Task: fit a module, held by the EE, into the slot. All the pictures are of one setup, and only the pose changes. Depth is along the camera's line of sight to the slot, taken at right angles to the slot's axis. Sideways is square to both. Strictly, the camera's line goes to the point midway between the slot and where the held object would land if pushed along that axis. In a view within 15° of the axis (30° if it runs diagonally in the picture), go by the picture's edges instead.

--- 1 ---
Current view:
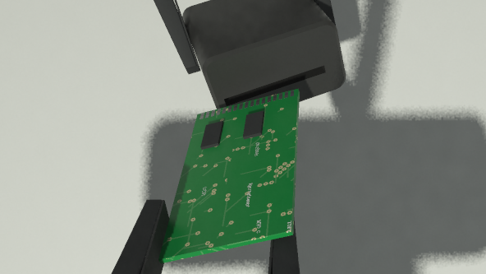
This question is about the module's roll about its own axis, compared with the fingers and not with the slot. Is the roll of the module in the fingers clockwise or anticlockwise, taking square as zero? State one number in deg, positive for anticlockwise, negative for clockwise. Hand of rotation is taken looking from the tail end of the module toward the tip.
17

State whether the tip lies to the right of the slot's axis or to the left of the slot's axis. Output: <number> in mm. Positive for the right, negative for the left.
-11.3

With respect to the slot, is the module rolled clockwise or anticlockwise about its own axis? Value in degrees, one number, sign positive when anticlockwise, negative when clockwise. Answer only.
5
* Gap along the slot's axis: 8.0 mm

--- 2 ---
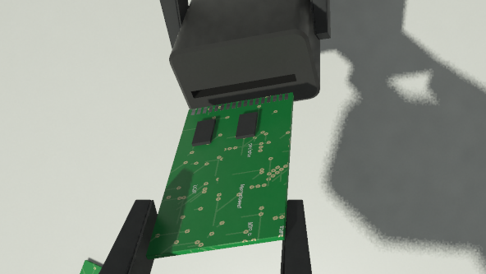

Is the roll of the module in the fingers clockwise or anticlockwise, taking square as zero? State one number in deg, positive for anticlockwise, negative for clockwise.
12

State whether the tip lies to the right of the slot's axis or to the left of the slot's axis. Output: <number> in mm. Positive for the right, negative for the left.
0.1

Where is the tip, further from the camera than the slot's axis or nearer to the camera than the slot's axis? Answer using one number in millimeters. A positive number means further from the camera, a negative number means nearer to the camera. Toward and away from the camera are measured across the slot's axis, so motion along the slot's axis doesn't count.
0.1

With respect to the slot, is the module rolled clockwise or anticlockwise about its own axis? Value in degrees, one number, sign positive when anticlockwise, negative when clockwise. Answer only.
0

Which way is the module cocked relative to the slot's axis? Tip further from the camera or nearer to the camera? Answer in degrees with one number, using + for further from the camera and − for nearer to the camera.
0
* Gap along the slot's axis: 10.2 mm

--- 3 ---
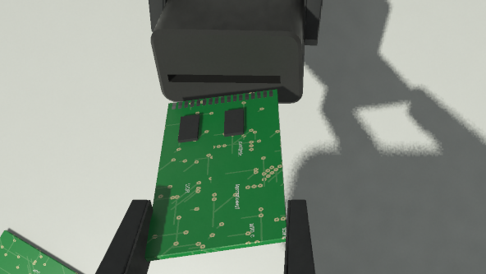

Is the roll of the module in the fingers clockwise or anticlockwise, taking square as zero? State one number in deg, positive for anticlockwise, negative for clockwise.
6

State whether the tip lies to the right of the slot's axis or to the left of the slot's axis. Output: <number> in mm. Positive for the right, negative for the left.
1.0

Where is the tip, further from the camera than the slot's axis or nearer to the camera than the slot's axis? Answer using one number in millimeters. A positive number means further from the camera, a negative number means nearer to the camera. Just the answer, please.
3.6

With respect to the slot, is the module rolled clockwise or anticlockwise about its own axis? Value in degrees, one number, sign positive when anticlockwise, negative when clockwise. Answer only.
6

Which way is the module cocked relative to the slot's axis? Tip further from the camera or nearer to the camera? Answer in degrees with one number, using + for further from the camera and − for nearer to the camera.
-1
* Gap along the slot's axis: 5.7 mm

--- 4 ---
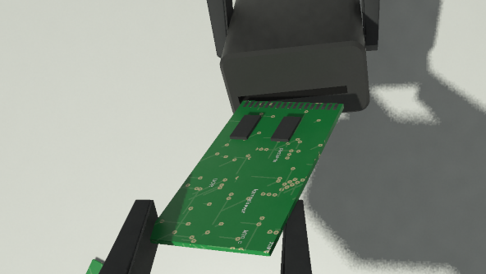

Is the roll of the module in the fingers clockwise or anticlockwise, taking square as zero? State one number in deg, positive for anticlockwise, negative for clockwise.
11

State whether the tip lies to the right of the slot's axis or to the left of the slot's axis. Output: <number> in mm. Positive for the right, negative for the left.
0.1

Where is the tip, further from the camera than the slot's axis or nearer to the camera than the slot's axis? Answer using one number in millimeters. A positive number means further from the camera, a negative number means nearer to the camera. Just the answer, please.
0.0

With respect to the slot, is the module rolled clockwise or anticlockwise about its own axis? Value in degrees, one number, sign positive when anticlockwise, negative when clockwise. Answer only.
3

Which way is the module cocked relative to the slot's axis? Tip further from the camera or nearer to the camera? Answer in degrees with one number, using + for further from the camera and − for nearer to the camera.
-3
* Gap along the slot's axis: 5.6 mm

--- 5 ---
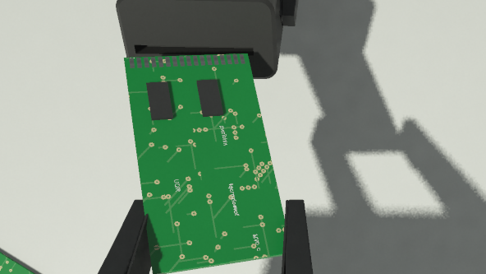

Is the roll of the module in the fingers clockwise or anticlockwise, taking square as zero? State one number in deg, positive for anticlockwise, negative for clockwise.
-12

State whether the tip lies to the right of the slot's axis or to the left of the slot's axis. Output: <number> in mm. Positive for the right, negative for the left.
-1.1

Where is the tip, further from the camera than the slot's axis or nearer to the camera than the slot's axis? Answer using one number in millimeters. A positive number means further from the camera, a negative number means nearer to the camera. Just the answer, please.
-2.4

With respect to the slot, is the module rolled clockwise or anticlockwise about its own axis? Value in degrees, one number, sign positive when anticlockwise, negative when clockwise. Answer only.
-9

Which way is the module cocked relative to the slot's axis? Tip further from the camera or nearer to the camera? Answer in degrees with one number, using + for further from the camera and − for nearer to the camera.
-21
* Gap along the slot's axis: 11.1 mm

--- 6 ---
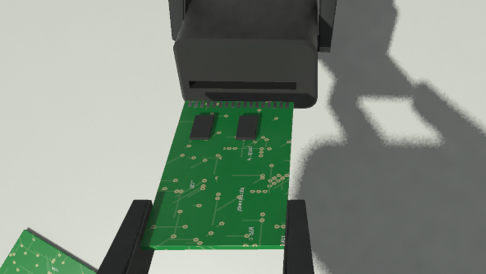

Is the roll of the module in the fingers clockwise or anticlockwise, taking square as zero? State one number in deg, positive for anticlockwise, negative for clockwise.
0

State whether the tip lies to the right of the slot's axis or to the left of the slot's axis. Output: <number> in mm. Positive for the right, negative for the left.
0.0

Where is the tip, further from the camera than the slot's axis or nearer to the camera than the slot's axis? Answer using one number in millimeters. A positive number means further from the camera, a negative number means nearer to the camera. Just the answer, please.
0.0

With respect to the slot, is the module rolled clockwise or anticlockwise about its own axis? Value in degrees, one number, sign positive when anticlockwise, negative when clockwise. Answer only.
0

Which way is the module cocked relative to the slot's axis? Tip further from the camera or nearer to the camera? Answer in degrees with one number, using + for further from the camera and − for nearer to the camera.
0
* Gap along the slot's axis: 11.4 mm

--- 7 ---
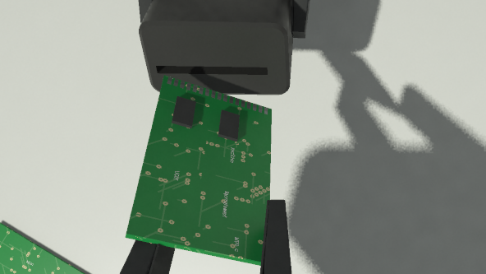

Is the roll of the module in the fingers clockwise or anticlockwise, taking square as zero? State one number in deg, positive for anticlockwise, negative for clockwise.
-23

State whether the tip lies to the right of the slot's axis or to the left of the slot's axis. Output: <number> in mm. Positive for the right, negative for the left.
4.0

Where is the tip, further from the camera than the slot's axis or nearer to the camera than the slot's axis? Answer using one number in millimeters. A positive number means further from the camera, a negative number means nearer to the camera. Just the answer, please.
1.6

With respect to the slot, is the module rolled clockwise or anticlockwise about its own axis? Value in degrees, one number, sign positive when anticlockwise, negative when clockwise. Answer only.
-23

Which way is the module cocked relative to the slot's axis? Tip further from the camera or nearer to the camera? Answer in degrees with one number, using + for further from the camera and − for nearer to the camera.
-3
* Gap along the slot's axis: 10.4 mm

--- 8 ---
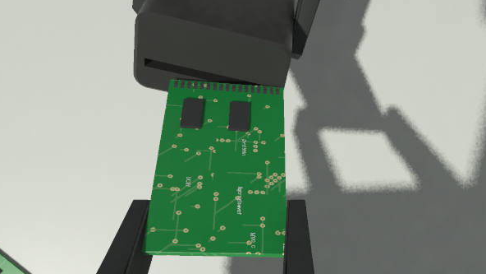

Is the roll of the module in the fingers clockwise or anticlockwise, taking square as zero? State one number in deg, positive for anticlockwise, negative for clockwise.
-7

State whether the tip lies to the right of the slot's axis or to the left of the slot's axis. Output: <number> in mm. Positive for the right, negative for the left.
7.9

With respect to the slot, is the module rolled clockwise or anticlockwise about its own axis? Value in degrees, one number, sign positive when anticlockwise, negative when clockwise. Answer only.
7

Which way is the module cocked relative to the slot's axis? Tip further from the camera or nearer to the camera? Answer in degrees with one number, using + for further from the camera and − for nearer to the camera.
-7
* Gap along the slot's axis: 2.0 mm
